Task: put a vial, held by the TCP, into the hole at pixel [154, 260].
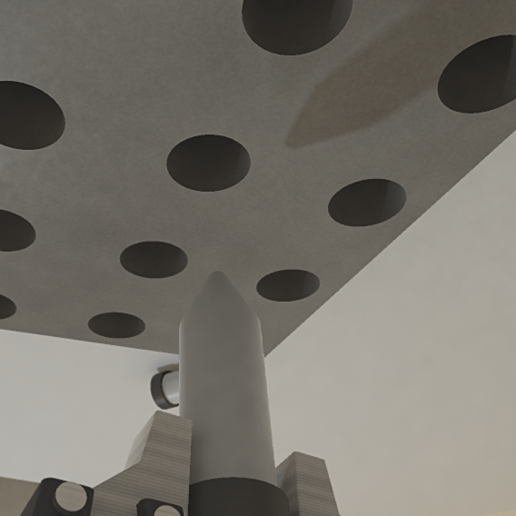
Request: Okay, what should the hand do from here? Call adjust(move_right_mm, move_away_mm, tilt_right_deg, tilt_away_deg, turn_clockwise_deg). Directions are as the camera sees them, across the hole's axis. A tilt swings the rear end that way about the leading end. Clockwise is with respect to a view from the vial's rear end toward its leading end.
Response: adjust(-16.6, 36.4, 0, 15, 0)
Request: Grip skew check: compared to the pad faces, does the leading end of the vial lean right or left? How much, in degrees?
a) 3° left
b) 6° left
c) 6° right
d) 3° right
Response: a
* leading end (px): [217, 278]
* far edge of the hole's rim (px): [155, 278]
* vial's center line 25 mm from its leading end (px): [221, 361]
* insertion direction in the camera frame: [-0.02, -0.90, 0.43]
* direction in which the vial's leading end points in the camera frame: [-0.02, -0.77, 0.64]
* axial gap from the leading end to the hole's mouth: 28.3 mm
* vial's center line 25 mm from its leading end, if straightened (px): [220, 377]
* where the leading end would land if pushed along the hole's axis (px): [214, 181]
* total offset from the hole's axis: 40.0 mm
